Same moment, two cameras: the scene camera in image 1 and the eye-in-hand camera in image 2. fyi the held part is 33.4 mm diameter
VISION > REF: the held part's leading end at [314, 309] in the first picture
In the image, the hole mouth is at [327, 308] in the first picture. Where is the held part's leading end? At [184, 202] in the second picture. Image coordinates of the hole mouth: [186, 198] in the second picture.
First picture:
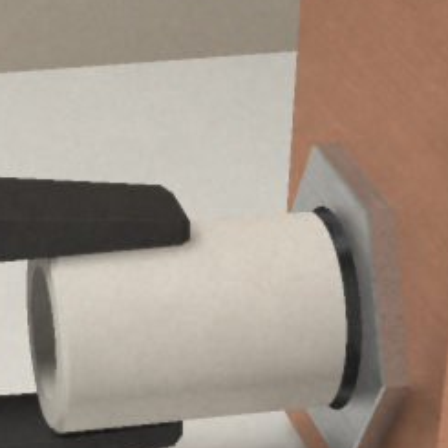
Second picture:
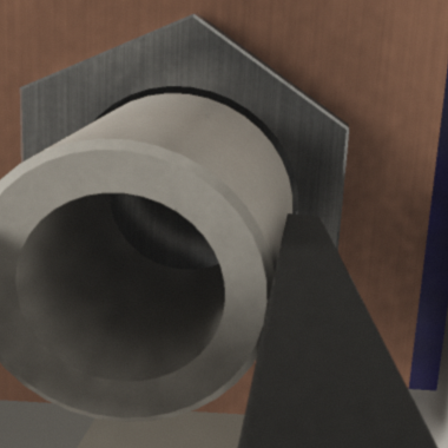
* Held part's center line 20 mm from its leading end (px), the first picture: [201, 319]
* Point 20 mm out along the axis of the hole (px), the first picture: [215, 318]
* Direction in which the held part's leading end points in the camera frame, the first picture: [0.96, -0.09, 0.25]
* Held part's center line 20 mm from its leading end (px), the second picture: [163, 232]
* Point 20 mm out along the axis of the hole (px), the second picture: [166, 228]
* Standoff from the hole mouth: 2.4 mm
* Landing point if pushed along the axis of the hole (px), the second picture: [186, 198]
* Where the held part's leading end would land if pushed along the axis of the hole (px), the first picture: [327, 308]

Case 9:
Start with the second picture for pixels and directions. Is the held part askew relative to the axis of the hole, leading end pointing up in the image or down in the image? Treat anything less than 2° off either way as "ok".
ok

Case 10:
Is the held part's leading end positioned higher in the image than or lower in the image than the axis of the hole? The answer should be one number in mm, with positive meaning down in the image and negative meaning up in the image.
+0.1

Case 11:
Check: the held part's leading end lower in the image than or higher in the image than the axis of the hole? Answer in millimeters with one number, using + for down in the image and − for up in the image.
+0.1
